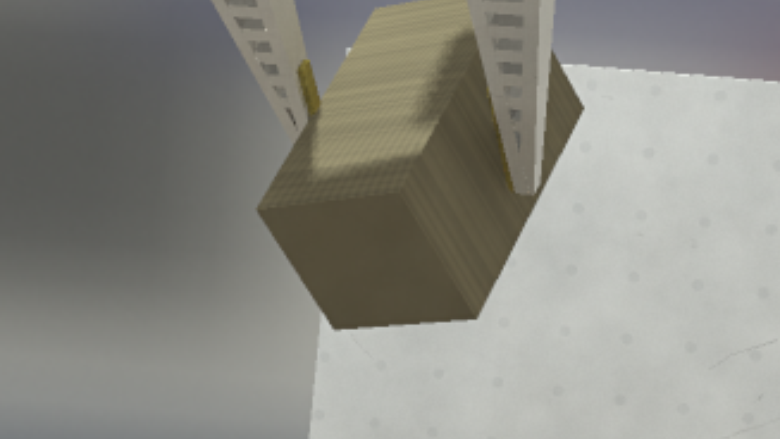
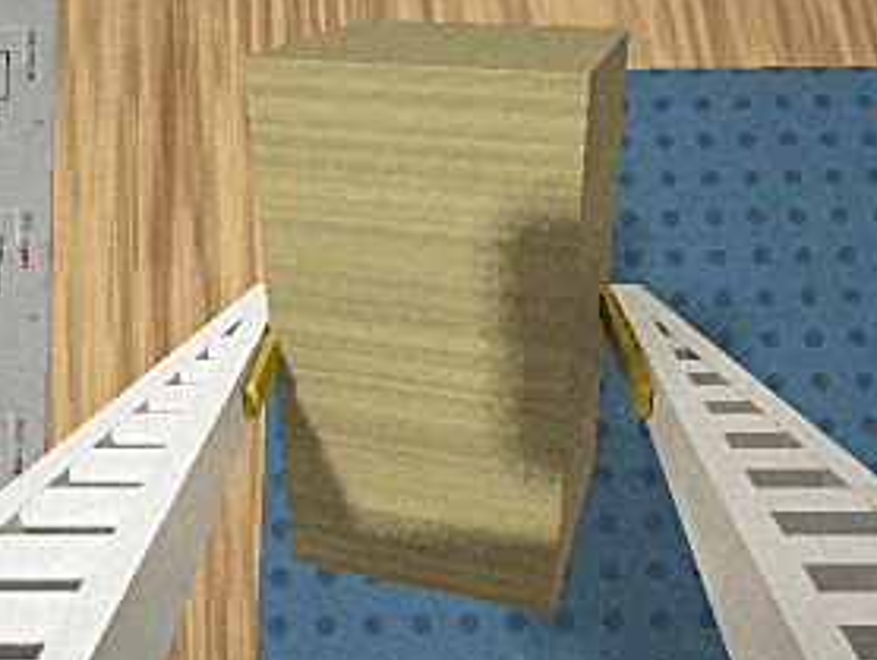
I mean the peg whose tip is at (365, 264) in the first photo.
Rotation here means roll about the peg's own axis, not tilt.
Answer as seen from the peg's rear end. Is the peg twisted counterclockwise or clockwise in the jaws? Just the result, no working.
clockwise
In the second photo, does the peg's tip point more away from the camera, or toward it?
away
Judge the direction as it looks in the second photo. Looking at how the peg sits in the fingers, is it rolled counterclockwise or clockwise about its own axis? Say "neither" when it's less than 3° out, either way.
clockwise
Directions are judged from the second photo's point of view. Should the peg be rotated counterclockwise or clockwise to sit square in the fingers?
counterclockwise
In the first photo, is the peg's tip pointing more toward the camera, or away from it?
toward
